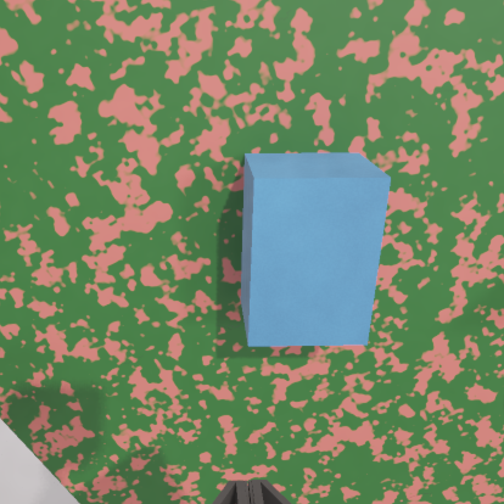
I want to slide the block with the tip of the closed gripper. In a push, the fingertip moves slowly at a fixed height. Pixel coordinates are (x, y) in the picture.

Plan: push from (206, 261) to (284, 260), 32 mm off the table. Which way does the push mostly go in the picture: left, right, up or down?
right

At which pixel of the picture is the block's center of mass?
(304, 247)

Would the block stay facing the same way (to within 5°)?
Yes
